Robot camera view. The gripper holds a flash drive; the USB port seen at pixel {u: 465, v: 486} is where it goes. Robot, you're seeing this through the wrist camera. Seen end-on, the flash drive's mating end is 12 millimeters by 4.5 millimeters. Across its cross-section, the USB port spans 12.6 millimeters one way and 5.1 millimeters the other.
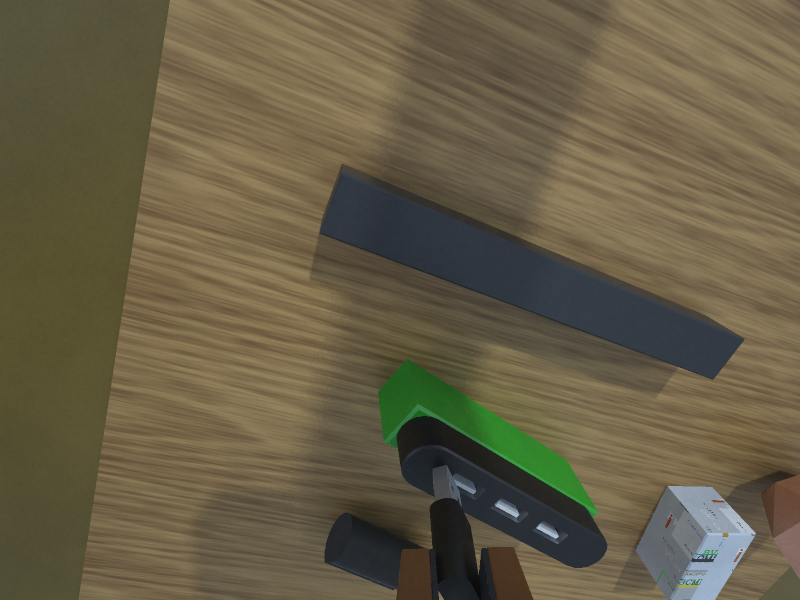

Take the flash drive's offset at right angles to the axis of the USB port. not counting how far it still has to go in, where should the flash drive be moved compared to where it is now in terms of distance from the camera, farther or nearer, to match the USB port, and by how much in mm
farther, 6 mm

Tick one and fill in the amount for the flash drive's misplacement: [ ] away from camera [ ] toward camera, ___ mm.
Toward camera, 6 mm

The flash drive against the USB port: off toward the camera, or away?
toward the camera

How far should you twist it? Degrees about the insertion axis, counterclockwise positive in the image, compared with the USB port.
+30.0

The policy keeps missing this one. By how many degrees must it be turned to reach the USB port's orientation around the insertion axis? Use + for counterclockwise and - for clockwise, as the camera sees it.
30.0°

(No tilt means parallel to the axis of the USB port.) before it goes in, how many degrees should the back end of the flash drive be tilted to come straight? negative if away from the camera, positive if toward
+1.9°

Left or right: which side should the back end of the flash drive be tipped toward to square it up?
Right

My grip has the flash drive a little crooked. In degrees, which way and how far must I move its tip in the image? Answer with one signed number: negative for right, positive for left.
6.5°

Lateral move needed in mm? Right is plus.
5 mm

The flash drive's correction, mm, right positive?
5 mm
